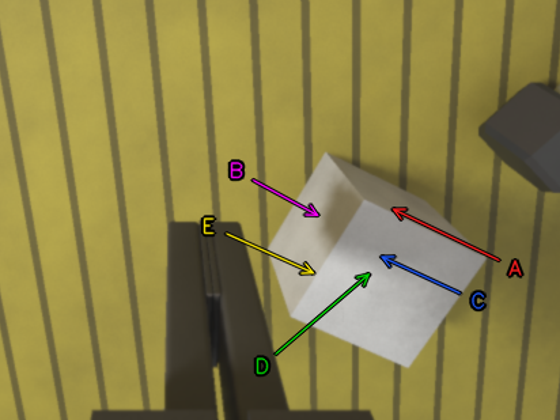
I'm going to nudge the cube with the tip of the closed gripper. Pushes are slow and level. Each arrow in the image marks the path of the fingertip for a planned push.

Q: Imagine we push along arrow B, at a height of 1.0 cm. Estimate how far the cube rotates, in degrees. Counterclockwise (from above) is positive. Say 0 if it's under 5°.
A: 0
